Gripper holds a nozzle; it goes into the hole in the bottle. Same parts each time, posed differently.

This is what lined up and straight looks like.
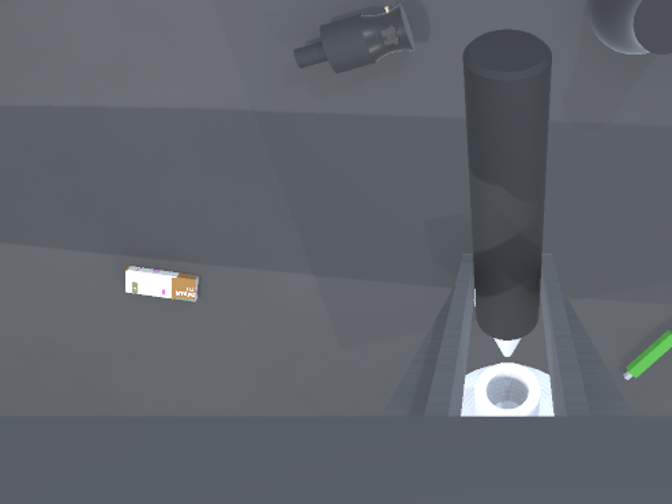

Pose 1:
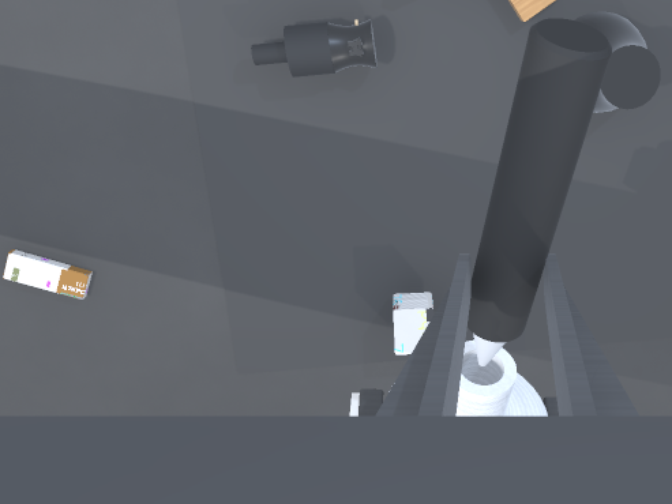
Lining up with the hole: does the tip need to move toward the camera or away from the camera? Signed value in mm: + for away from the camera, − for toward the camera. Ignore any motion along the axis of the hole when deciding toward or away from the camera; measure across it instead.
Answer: 0.1
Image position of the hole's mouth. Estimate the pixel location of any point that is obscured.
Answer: x=481, y=367
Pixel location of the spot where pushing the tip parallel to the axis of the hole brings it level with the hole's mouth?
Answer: x=481, y=367
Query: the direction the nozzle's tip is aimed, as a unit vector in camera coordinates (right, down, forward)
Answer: [-0.20, 0.76, 0.62]
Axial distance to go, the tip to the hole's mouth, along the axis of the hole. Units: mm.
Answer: 1.6 mm

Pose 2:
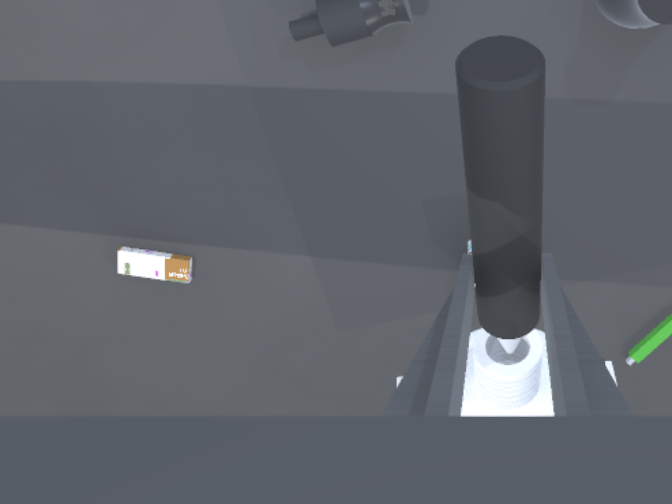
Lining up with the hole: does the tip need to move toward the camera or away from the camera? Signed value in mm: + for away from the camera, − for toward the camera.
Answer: 1.9
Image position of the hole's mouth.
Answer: x=507, y=346
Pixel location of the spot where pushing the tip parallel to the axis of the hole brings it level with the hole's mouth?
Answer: x=510, y=352
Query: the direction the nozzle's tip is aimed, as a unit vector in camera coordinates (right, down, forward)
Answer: [0.02, 0.66, 0.75]
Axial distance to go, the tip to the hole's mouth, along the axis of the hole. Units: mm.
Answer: 1.0 mm

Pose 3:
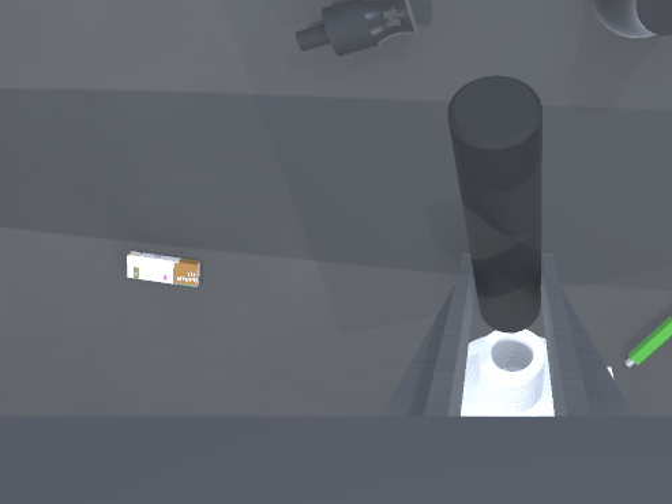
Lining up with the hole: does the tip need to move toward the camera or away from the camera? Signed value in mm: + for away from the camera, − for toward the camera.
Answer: 0.2
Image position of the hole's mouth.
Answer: x=512, y=353
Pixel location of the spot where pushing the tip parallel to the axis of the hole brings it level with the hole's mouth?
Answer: x=511, y=354
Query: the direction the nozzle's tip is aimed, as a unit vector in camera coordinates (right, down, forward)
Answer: [0.04, 0.51, 0.86]
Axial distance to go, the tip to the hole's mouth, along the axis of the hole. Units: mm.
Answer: 10.8 mm

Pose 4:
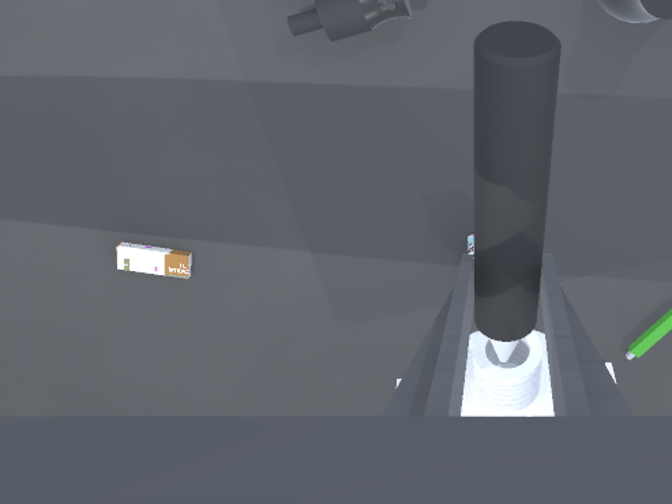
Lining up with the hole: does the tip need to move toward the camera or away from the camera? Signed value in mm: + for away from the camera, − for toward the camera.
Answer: 3.8
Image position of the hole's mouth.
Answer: x=507, y=349
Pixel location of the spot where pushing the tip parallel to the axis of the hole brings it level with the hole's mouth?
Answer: x=503, y=361
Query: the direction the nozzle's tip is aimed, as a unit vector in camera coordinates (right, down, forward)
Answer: [-0.03, 0.73, 0.68]
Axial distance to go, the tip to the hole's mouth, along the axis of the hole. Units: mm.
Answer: 1.3 mm

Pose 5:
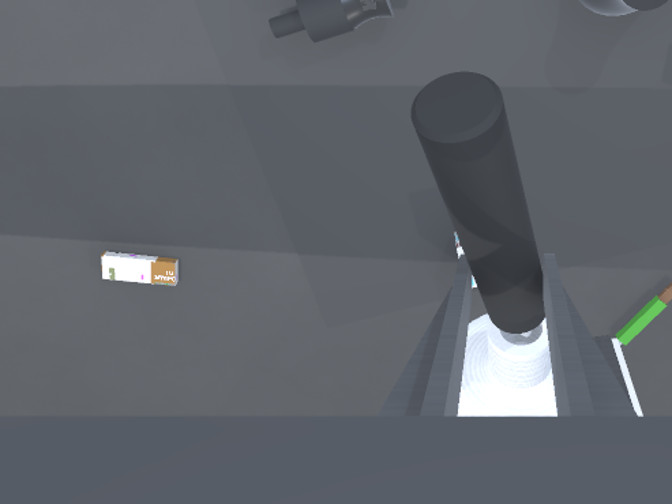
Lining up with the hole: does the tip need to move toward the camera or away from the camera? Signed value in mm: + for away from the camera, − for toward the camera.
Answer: 4.0
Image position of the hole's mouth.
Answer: x=521, y=327
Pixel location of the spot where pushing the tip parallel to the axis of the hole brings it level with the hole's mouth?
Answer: x=526, y=339
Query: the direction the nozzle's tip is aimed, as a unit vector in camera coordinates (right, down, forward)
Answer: [0.15, 0.53, 0.84]
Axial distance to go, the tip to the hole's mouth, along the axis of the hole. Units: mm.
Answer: 3.0 mm

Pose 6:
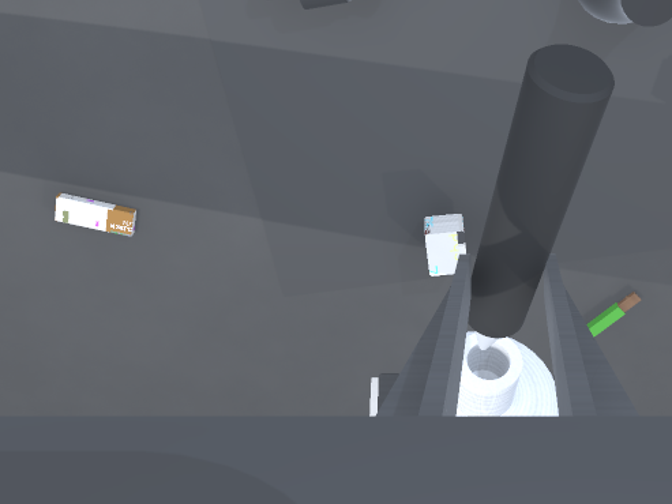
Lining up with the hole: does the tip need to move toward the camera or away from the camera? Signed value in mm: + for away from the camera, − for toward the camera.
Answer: 0.6
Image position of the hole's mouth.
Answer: x=488, y=360
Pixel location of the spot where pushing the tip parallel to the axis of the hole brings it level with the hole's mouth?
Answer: x=480, y=360
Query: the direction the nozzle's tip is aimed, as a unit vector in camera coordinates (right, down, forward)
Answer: [-0.19, 0.63, 0.75]
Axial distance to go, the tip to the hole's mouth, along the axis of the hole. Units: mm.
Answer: 7.2 mm
